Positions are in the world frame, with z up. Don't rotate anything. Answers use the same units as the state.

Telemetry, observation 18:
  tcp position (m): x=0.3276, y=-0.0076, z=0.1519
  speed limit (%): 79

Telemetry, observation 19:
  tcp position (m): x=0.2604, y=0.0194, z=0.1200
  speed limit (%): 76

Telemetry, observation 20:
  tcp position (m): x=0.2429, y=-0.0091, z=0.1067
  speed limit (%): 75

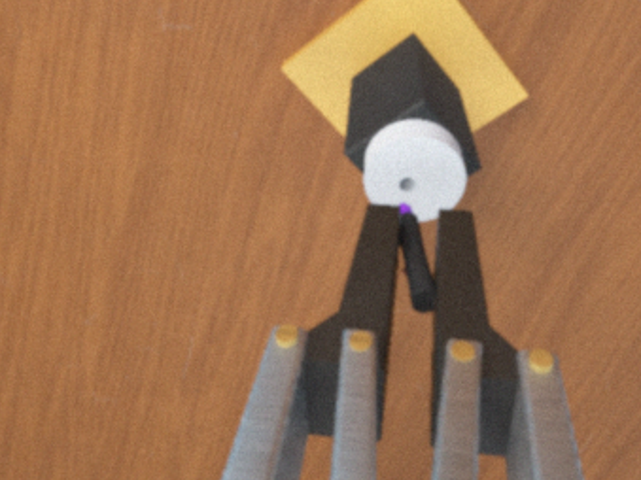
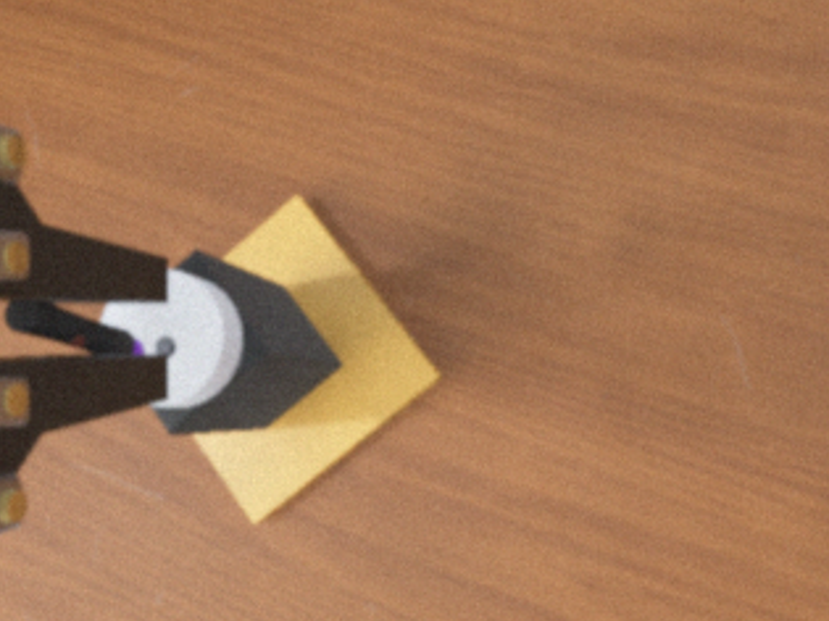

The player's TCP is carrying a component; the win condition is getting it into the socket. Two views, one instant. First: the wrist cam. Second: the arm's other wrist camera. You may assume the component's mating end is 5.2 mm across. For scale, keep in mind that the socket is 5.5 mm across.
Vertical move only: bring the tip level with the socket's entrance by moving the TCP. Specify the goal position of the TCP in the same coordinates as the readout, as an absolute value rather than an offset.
x=0.2429, y=-0.0091, z=0.0951
